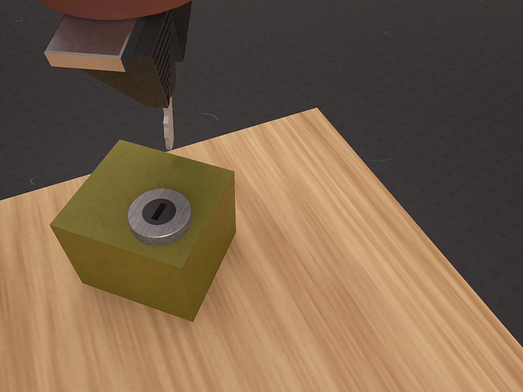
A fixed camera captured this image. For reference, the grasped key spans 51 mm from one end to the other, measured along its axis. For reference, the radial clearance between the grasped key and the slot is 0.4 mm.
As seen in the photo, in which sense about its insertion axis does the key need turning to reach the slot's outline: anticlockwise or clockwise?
clockwise
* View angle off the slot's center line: 39°
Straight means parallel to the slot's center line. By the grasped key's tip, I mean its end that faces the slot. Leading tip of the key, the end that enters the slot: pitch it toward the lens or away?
Away
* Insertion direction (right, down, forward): [-0.03, 0.64, 0.77]
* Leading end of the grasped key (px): (169, 148)
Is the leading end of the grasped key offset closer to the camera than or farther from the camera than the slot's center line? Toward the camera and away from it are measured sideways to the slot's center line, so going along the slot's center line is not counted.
Farther
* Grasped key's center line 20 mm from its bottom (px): (167, 113)
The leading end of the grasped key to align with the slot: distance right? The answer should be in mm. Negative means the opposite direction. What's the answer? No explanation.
-11
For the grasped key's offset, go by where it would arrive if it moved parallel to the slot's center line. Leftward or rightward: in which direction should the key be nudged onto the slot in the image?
Leftward
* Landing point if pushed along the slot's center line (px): (169, 149)
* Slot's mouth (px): (159, 211)
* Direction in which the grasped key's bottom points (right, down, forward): [-0.09, 0.76, 0.65]
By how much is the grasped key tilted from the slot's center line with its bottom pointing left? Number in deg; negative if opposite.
6
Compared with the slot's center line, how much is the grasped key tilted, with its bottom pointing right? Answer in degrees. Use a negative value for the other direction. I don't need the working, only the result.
-6
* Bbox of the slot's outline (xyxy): [150, 202, 167, 220]
